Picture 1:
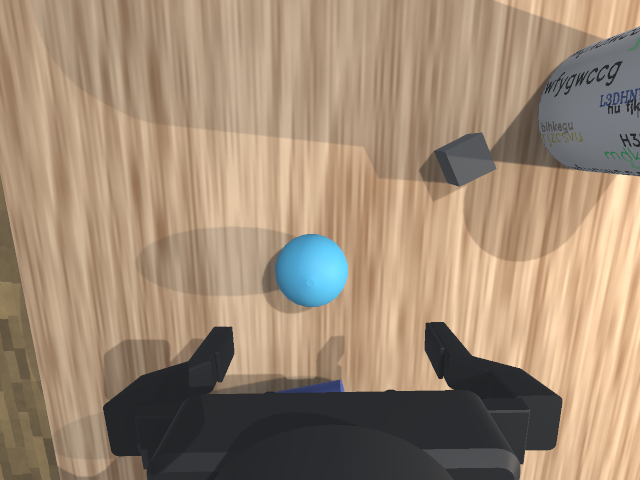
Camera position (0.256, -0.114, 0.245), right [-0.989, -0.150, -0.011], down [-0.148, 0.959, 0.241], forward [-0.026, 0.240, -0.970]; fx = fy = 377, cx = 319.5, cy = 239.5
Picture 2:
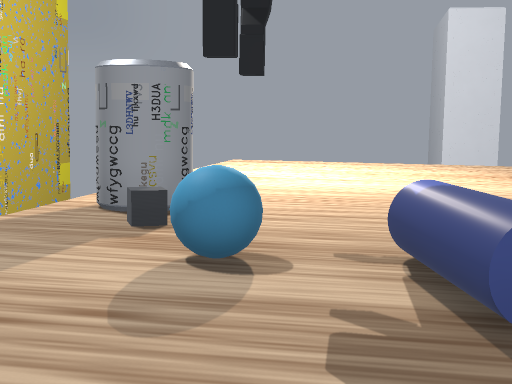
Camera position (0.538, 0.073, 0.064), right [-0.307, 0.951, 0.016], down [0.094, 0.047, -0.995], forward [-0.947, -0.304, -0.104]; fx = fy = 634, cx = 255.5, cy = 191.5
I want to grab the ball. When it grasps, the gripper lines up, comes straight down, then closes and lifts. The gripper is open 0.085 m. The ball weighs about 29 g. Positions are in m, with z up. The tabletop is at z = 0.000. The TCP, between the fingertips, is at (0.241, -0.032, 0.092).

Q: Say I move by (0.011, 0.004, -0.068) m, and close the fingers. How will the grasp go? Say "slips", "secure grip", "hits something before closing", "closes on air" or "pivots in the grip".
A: secure grip
